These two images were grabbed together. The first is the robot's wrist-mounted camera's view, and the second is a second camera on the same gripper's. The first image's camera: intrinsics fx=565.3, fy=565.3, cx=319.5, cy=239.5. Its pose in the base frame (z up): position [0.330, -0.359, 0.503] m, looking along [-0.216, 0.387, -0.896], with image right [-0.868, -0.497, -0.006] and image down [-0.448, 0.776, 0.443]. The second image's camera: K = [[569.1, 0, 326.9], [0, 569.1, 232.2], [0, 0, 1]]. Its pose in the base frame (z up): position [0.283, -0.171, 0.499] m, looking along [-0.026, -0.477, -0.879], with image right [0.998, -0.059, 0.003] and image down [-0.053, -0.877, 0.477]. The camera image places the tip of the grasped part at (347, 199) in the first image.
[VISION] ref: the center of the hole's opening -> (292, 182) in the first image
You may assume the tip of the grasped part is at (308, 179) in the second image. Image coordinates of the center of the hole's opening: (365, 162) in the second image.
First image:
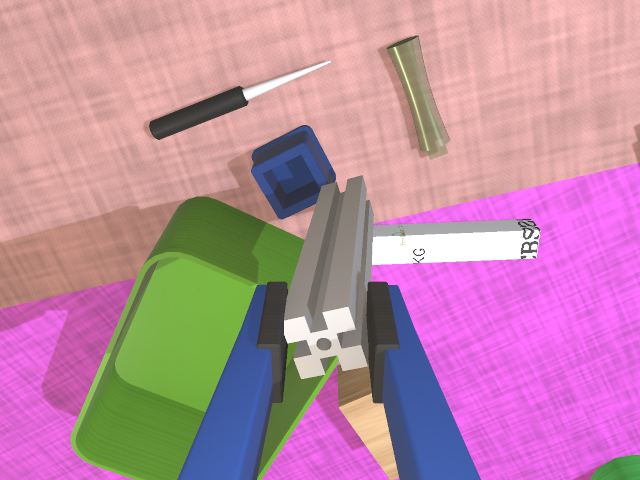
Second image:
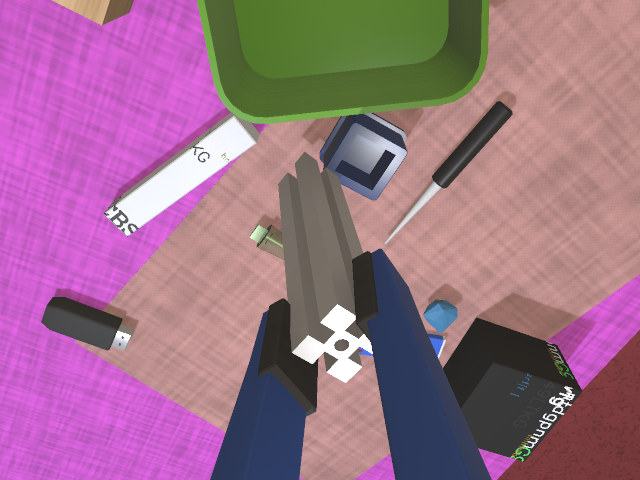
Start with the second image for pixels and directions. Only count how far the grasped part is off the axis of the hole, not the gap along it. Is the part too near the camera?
No
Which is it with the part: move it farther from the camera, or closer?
Move it closer to the camera, 6.5 mm.
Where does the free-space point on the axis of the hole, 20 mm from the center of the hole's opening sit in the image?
(367, 180)
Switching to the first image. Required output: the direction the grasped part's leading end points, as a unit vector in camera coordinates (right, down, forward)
[0.10, -0.40, 0.91]
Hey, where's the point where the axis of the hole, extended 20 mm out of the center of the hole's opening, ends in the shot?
(289, 198)
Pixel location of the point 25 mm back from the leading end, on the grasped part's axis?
(344, 219)
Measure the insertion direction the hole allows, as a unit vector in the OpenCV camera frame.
[0.01, -0.44, 0.90]
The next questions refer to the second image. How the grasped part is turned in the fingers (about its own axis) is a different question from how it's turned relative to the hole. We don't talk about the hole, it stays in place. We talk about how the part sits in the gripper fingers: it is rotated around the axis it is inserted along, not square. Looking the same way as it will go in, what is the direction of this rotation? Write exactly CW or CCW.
CCW
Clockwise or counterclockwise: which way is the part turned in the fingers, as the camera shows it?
counterclockwise
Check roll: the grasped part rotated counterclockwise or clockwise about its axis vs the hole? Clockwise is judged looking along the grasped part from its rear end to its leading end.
clockwise
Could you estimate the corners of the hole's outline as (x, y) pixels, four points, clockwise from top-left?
(357, 133), (395, 155), (372, 190), (334, 170)
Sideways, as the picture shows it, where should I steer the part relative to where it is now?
Further right
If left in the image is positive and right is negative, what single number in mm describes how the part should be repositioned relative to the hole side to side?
-26.9 mm
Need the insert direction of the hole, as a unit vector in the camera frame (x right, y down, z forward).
[0.00, -0.48, 0.88]
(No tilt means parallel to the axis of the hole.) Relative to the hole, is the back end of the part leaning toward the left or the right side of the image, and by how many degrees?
Toward the right side, 6 degrees
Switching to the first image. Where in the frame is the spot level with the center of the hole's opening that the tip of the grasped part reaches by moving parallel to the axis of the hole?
(347, 198)
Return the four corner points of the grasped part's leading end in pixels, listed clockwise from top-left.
(321, 185), (362, 175), (373, 213), (333, 223)
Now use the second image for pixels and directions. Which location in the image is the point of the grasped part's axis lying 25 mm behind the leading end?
(312, 202)
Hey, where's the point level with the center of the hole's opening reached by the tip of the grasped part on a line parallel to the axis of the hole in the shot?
(308, 178)
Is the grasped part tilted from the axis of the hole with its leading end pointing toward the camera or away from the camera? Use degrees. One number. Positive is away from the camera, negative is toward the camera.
0
